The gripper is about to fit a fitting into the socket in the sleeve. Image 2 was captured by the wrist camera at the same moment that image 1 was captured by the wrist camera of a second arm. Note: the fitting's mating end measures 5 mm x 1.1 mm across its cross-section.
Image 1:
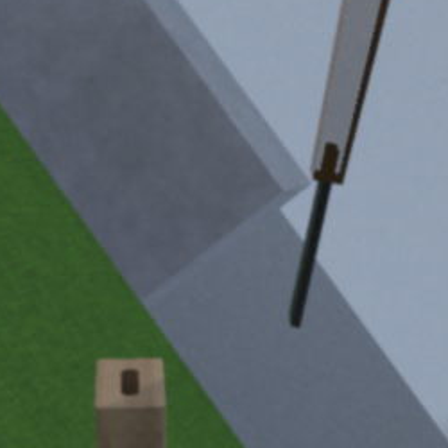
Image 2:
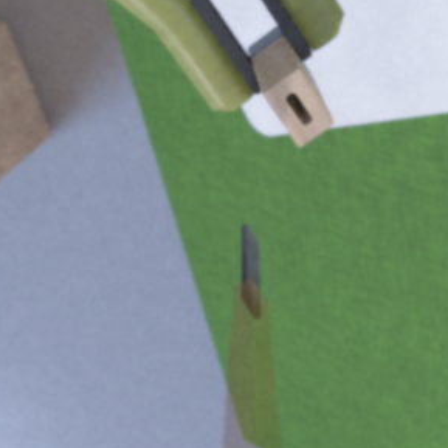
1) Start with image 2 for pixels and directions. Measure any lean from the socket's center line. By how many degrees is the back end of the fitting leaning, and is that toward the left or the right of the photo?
7.8°, toward the left.
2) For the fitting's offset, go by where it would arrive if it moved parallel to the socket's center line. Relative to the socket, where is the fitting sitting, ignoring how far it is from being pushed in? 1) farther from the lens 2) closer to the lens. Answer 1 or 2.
1
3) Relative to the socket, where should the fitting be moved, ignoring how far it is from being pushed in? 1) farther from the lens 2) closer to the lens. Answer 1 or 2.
2
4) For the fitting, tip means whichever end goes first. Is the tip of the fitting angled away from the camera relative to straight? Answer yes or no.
no
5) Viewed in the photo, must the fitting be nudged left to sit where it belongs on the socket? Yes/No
No
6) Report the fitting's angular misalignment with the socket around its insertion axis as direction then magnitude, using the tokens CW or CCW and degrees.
CW 6.9
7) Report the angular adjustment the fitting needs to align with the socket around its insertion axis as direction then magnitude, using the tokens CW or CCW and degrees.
CCW 6.9
